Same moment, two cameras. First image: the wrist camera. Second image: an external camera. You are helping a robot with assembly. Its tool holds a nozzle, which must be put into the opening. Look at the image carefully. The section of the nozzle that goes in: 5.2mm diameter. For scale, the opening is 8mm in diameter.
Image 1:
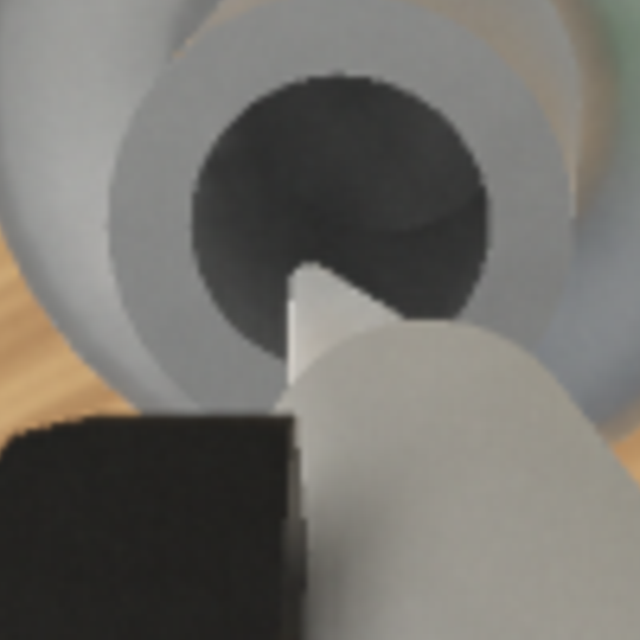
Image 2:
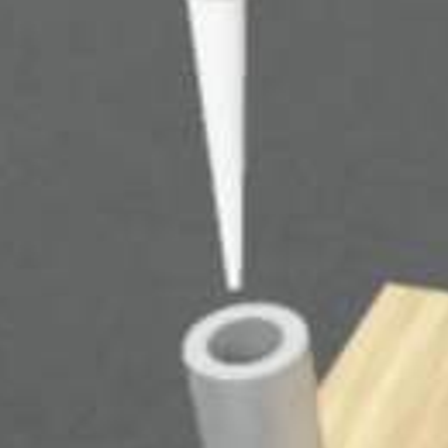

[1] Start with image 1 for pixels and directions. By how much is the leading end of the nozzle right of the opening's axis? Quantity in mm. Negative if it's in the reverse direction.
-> 0

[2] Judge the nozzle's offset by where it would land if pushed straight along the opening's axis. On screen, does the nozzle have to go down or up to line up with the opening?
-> Up

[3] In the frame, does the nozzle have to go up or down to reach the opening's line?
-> It has to go up in the frame.

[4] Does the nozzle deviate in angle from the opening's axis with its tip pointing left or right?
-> left

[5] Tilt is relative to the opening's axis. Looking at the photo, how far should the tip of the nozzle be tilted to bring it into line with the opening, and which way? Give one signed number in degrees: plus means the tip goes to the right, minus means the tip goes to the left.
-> 7°

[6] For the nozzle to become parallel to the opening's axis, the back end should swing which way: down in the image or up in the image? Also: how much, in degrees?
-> 0°
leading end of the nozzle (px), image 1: (310, 284)
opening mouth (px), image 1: (340, 224)
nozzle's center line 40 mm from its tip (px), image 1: (460, 556)
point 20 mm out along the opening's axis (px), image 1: (299, 327)
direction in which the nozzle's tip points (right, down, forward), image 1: [-0.12, -0.11, 0.99]
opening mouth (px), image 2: (245, 341)
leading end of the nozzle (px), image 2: (234, 285)
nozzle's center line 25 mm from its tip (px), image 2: (220, 54)
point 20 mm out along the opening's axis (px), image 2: (214, 174)
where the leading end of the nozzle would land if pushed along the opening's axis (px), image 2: (245, 345)
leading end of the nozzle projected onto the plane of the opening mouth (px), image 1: (324, 248)

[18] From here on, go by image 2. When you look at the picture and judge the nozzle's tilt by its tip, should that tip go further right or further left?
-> The tip should go further right.

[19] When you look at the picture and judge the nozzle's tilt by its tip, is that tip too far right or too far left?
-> The tip is too far left.
